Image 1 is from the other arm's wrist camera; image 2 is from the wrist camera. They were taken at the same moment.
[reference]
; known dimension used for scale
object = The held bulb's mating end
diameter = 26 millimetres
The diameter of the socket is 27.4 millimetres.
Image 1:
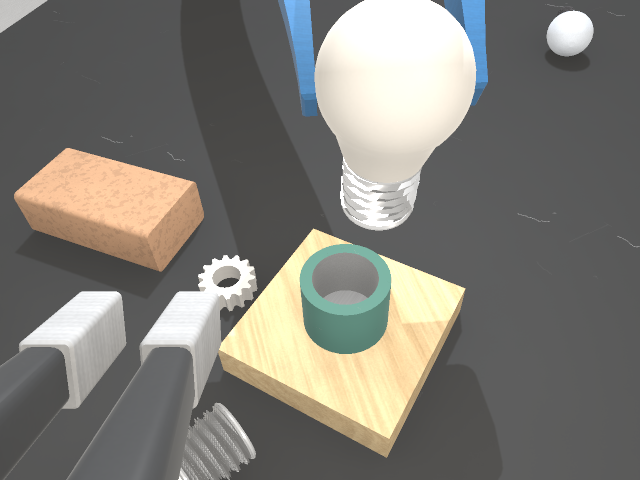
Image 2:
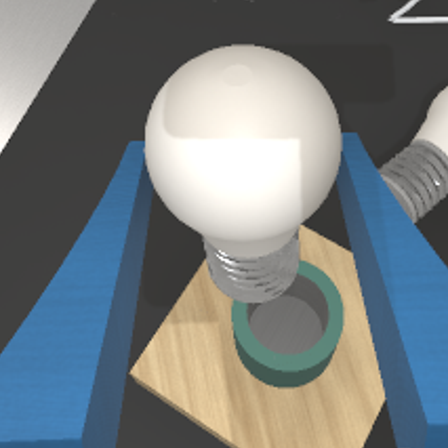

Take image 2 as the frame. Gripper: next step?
Tilt the held bulb's back end 2.6° right and 8.5° toward the camera, pivoting on its bottom. Shift the held bulb 11 mm right and 1 mm toward the camera. Then slide it straight in.
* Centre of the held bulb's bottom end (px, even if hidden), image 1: (376, 202)
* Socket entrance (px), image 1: (345, 277)
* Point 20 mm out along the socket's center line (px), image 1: (345, 244)
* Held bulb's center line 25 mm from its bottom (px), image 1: (383, 153)
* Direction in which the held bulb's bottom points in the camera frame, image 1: [0.00, 0.56, 0.83]
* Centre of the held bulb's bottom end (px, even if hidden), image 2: (253, 262)
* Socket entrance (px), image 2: (287, 312)
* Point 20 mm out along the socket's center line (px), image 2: (290, 293)
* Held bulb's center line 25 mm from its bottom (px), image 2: (249, 214)
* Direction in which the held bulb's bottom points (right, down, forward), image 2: [0.06, 0.66, 0.75]
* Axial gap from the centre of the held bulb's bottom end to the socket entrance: 43 mm
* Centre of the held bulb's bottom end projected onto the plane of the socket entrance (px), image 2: (254, 307)
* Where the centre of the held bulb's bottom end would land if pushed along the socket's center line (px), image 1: (372, 279)
